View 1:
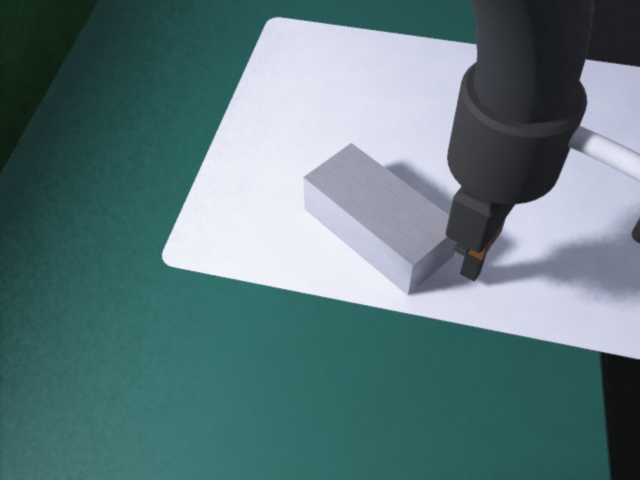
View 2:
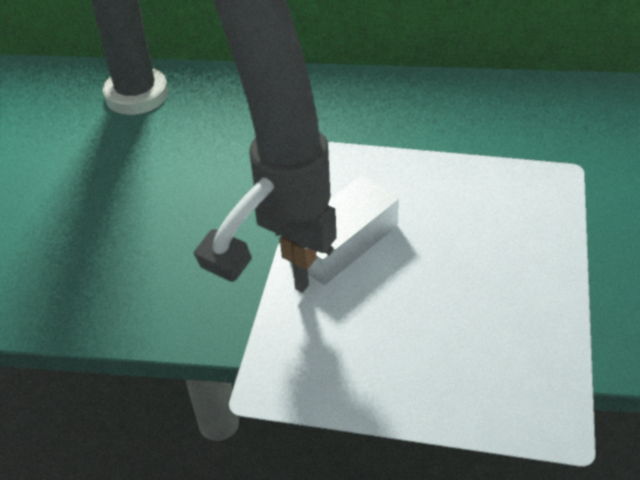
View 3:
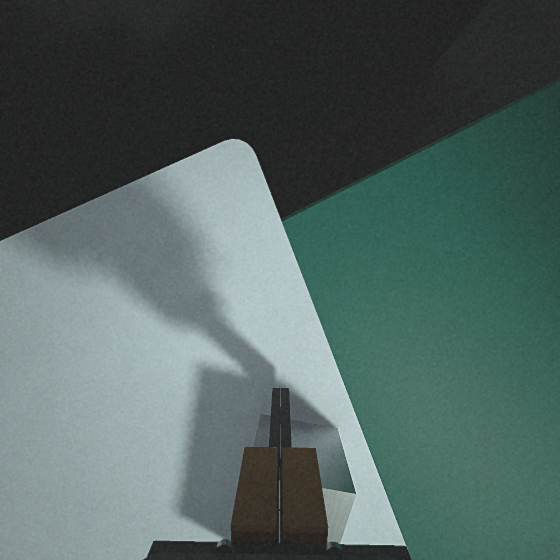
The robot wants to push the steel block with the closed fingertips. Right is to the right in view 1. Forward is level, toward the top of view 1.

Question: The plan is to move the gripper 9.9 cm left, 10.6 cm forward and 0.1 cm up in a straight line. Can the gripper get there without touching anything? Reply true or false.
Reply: false
